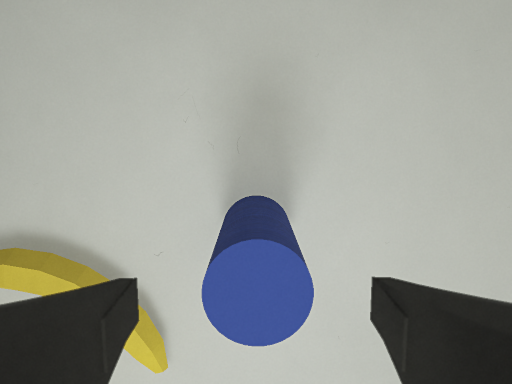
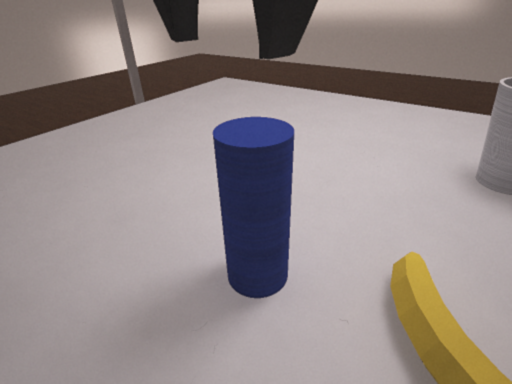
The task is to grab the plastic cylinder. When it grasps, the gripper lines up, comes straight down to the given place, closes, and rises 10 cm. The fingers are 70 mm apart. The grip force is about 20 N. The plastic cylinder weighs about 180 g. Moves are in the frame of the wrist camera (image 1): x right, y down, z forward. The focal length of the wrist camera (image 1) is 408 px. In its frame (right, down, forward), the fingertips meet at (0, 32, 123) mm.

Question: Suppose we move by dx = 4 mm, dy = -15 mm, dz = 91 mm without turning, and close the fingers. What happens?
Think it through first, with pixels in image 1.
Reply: Open fingertips: (196, 225) and (329, 225)
Their height above the table: 71 mm
Way in: clear.
The fingers overlap it by 47 mm from their tips.
Width at the pads: 44 mm
Once gripped, the pads press on it about 5° from head-on.
Weight: about 180 g
Center of mass: (256, 252), 19 mm horizontally from the middle of where it's gripped
The pads can hold that.
Answer: It's held firmly, and lifts cleanly.
